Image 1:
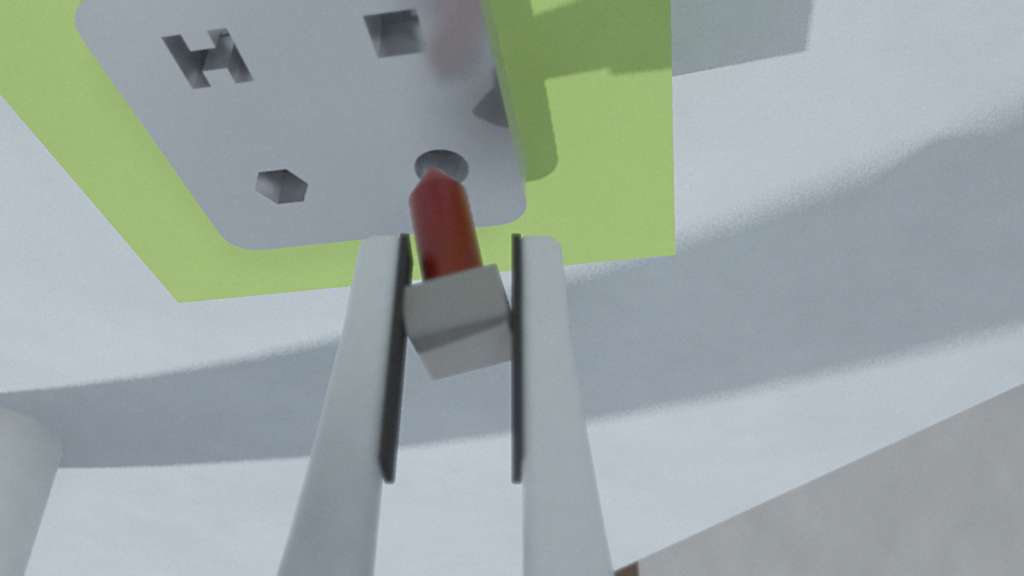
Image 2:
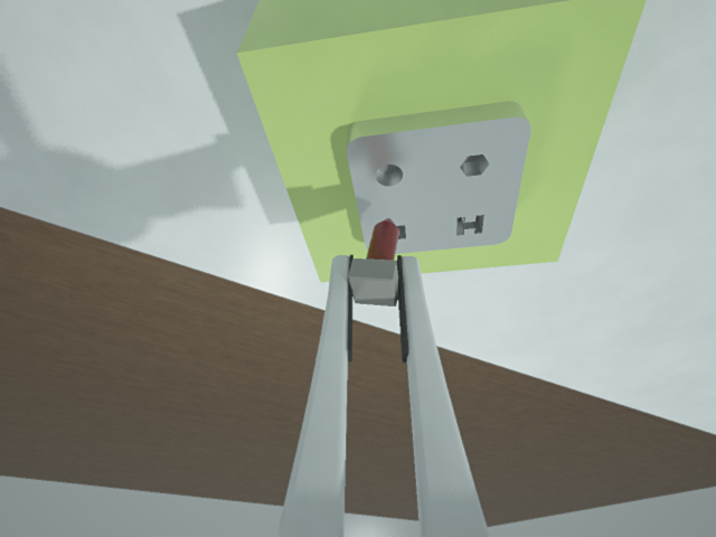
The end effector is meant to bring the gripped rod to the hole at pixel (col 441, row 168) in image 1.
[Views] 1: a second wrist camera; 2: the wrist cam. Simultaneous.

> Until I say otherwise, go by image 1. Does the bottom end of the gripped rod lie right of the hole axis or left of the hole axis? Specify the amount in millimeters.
1.4 mm left
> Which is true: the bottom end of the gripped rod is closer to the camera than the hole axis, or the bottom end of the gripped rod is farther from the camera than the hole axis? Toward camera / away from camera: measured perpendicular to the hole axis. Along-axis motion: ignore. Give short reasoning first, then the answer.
Image 1: leading end at (433, 172), hole at (441, 168)
Image 2: leading end at (388, 220), hole at (389, 175)
Let g be the gap along the axis, d the offset away from image 1's camera, and s the offset to the right in image 1
s ≈ -1.4 mm
In image 1 it looks 0.7 mm out along the axis: 0.74 g + 0.68 d = 0.7
In image 2 it looks 15.5 mm out along the axis: 0.63 g - 0.76 d - 0.19 s = 15.5
Solving: g = 11.0 mm, d = -10.9 mm
Answer: closer
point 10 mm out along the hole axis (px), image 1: (439, 212)
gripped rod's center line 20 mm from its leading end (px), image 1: (453, 274)
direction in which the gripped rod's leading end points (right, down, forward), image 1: [-0.20, -0.81, 0.55]
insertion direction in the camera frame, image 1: [0.00, -0.82, 0.57]
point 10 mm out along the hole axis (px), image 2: (390, 194)
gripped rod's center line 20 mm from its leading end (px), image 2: (379, 262)
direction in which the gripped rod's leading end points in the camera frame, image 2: [0.20, -0.74, 0.64]
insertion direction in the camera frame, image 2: [0.00, -0.77, 0.64]
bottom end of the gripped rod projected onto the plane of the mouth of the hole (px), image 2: (387, 199)
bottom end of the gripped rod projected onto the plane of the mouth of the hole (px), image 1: (436, 122)
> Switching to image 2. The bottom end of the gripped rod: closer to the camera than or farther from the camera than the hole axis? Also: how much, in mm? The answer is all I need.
11.1 mm farther
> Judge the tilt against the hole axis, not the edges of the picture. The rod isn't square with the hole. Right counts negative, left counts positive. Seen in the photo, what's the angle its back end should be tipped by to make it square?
-11°
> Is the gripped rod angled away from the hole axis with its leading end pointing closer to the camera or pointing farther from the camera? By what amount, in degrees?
2° farther
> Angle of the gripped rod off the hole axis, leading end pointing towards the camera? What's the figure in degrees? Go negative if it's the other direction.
-2
